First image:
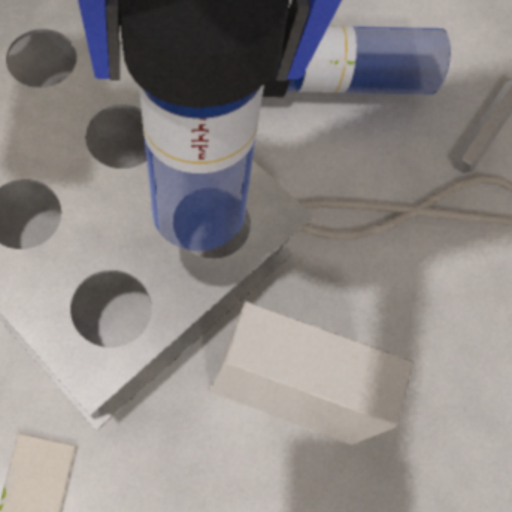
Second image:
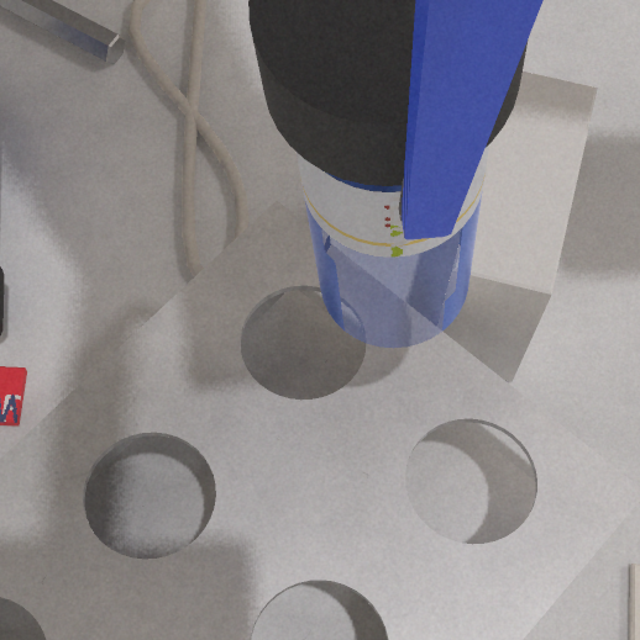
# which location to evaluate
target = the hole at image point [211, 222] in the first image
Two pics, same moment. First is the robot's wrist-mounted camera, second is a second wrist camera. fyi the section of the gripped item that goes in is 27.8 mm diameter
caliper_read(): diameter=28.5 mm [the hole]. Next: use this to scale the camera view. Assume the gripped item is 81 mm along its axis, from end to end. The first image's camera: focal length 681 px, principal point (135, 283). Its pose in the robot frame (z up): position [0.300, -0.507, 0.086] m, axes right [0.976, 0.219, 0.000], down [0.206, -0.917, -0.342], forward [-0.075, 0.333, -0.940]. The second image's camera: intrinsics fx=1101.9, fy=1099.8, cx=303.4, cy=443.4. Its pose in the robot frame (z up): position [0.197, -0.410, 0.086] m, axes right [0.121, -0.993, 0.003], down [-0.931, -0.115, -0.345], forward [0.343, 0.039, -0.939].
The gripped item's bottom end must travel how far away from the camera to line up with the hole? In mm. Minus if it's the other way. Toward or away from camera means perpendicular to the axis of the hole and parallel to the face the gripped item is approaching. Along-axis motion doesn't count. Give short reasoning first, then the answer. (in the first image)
The first image: tip at (198, 211), hole at (211, 222)
The second image: tip at (394, 280), hole at (303, 341)
Let g be the gap along the axis, d the offset away from the first image's camera, and s the offset to the right in the first image
s ≈ -5.1 mm
In the first image it looks 2.3 mm out along the axis: 0.44 g + 0.9 d + 0.02 s = 2.3
In the second image it looks 17.0 mm across the axis (right is positive): -0.99 d + 0.13 s = 17.0
Solving: g = 42.0 mm, d = -17.8 mm
Answer: 17.8
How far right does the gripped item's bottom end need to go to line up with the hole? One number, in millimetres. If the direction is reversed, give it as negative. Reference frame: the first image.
5.1
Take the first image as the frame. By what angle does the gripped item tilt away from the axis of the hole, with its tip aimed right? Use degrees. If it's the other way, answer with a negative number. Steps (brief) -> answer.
Tip at (198, 211)
50 mm back along its center line: (200, 98)
If it were straight, that would be at (217, 115)
The difference has a component of 20.0 px left
At about 4.33 px/mm, that's 20.0 / 4.33 = 4.6 mm
Its upper end leans asin(4.6 / 50) = 5° that way, so its tip points right
Answer: 5
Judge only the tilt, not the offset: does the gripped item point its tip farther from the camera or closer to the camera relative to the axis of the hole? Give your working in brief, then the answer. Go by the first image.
Tip at (198, 211)
50 mm back along its center line: (200, 98)
If it were straight, that would be at (217, 115)
The difference has a component of 14.2 px farther from the camera
At about 3.68 px/mm, that's 14.2 / 3.68 = 3.9 mm
Its upper end leans asin(3.9 / 50) = 4° that way, so its tip points closer to the camera
Answer: Closer
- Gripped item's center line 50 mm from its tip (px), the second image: (391, 138)
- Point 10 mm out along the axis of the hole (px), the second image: (303, 321)
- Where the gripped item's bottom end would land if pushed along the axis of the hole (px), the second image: (379, 371)
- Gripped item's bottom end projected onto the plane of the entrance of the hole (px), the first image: (188, 263)
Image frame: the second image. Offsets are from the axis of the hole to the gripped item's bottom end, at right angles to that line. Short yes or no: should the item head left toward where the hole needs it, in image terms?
Yes
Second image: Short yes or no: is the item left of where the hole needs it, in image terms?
No
